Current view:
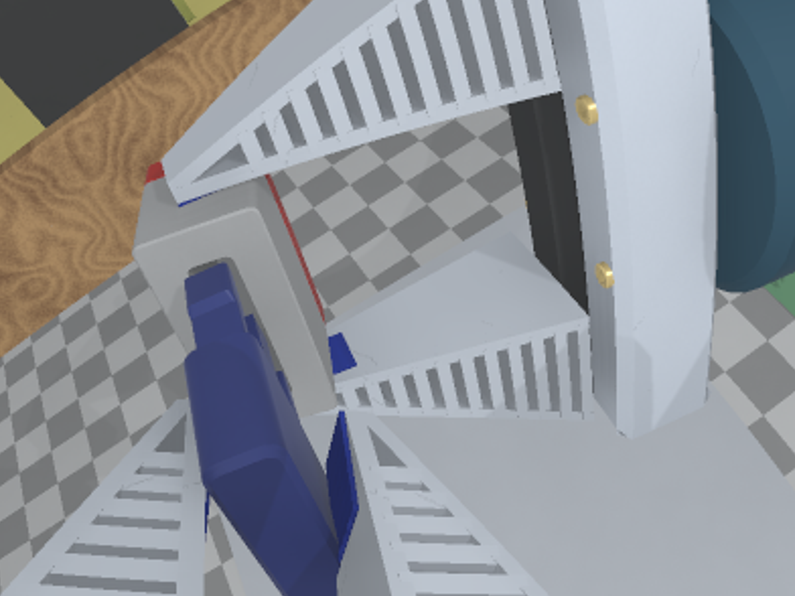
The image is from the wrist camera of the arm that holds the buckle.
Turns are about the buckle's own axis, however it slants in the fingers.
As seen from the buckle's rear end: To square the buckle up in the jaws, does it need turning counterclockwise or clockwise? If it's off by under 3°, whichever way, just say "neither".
Clockwise
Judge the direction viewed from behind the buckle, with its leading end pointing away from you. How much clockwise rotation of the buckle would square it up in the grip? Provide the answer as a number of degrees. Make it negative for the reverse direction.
28
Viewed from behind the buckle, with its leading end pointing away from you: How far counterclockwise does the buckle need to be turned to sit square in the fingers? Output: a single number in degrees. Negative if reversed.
-28
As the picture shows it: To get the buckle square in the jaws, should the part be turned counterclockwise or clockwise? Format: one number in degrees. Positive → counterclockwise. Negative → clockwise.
-28
